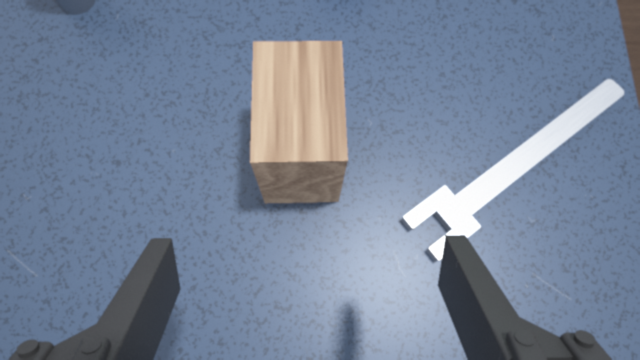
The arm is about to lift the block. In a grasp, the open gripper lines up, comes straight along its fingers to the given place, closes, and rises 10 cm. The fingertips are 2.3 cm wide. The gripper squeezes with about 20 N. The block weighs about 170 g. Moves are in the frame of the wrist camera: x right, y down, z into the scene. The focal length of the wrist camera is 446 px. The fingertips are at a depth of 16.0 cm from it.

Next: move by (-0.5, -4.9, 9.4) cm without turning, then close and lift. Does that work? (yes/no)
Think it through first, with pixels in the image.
Open fingertips: (221, 146) and (387, 145)
Their height above the table: 5.5 cm
Way in: clear.
The fingers overlap it by 2.8 cm from their tips.
Width at the pads: 4.9 cm
Once gripped, the pads press on it head-on.
Weight: about 170 g
Center of mass: (300, 129)
The pads can hold that.
Answer: yes

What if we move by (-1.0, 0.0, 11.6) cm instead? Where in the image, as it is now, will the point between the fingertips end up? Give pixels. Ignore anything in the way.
(297, 228)

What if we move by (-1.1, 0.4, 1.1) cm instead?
(282, 267)
